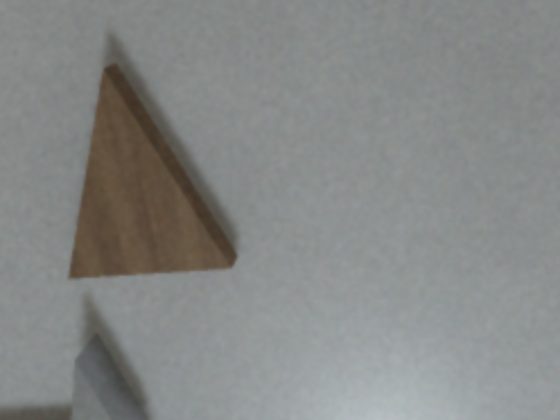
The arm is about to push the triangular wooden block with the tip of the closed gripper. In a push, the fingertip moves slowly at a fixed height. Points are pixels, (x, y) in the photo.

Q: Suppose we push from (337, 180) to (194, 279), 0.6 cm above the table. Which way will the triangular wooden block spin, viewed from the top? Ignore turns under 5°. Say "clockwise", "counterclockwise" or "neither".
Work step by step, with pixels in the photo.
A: In the photo, it goes mostly left.
The center of mass is at (140, 204).
The push's line passes below the center of mass.
Pushing left, below the center of mass, turns it clockwise.
Answer: clockwise
